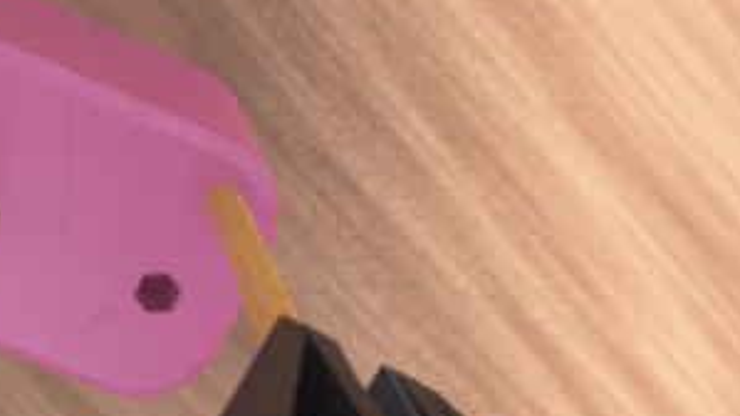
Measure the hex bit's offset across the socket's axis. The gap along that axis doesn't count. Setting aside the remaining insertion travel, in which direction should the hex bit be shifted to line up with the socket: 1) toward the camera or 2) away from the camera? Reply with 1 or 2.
2
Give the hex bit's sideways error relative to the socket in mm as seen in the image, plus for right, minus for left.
+7.1 mm
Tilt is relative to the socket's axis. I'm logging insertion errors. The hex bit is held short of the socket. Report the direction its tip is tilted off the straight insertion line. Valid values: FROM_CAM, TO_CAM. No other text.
FROM_CAM
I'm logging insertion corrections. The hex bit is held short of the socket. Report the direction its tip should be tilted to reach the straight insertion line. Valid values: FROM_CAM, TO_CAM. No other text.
TO_CAM
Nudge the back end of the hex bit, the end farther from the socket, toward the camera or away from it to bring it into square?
Away from it
